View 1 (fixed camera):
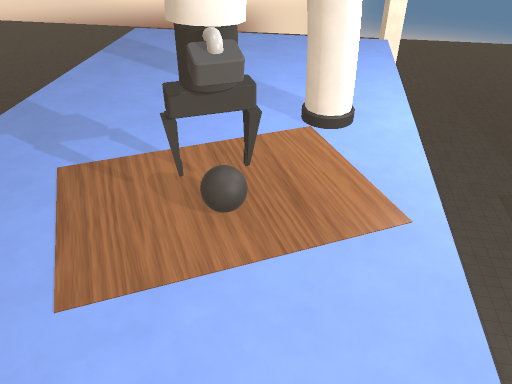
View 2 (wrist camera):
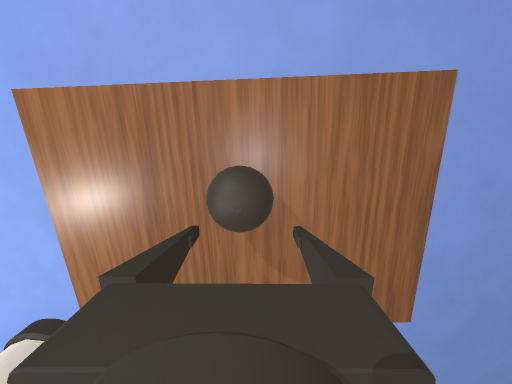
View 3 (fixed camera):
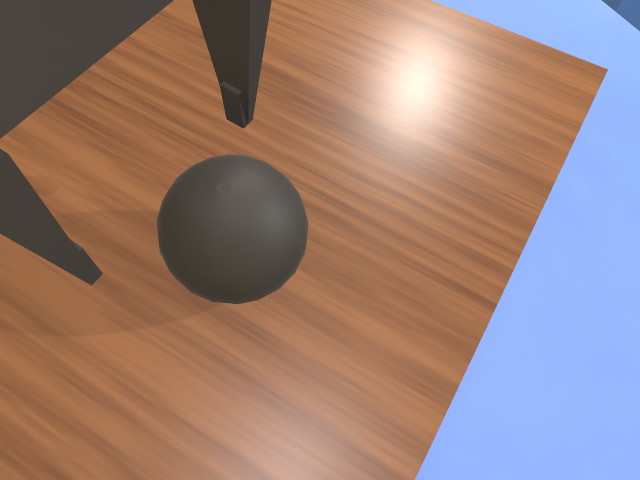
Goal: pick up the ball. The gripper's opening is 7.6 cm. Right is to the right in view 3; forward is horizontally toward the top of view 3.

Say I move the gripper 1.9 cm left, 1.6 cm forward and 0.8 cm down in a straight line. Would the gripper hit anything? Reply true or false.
false
